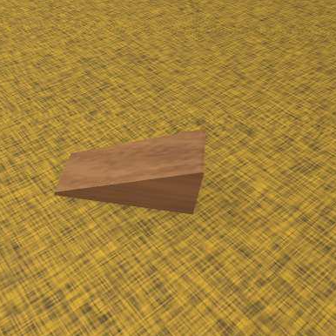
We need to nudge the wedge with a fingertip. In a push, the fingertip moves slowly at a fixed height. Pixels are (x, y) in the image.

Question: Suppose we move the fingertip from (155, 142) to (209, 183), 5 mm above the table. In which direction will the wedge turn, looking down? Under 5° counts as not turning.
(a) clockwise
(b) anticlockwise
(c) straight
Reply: a

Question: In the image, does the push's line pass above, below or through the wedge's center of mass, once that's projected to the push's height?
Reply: Above it

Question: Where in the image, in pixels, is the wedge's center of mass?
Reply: (147, 172)
